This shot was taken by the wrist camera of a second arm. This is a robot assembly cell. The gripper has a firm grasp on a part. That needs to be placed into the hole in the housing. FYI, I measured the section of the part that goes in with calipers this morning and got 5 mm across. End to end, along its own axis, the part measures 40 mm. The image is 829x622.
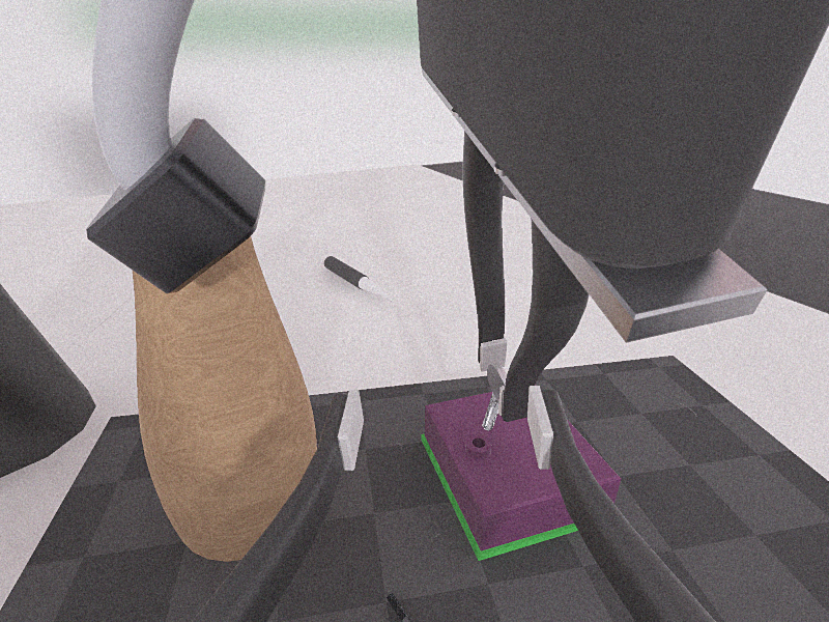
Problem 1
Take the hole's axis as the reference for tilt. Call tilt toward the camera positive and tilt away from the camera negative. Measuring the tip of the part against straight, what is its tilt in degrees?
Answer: -19.9°
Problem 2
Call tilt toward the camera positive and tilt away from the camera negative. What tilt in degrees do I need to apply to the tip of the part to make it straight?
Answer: +19.9°
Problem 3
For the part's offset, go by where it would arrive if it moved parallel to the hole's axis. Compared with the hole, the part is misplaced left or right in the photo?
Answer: Right
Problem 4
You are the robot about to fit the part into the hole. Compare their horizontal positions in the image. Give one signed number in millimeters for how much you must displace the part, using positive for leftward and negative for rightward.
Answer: +3 mm
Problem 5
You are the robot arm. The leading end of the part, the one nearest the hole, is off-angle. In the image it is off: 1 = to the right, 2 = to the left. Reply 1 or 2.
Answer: 2
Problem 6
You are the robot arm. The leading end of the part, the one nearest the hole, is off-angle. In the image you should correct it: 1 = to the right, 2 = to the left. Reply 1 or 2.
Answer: 1
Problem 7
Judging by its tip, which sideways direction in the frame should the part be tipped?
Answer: Right
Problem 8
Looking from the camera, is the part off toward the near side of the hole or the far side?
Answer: Far side
